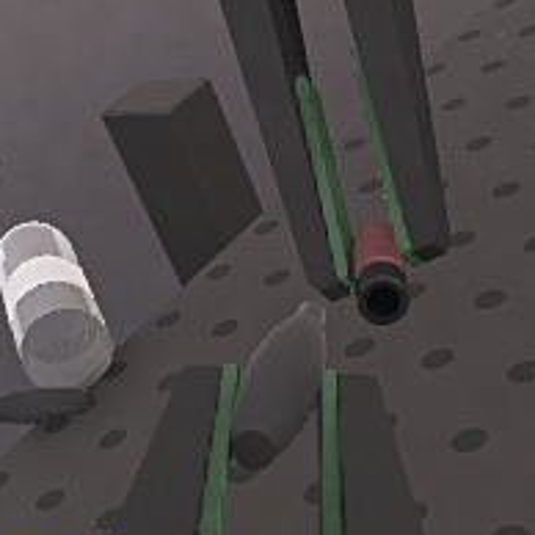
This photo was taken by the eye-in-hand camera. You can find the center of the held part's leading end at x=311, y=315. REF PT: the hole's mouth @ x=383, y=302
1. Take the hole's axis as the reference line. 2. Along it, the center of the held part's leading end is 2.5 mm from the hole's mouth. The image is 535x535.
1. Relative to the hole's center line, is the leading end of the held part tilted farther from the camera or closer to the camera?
farther
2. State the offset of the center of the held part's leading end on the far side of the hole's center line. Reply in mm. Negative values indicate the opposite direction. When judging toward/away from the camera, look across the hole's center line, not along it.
0.1
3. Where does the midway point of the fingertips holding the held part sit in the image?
x=278, y=386
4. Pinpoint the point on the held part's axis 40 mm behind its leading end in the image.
x=254, y=448
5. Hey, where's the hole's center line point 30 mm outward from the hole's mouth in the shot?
x=395, y=406
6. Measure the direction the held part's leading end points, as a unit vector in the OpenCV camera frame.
[0.20, -0.48, 0.86]
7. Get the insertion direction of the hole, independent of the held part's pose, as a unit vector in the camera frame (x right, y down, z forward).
[0.05, -0.52, 0.85]
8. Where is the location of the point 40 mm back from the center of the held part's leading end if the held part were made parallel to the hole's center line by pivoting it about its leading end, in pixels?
x=309, y=467
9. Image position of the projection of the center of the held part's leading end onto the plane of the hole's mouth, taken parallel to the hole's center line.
x=311, y=307
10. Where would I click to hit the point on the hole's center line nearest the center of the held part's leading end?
x=384, y=309
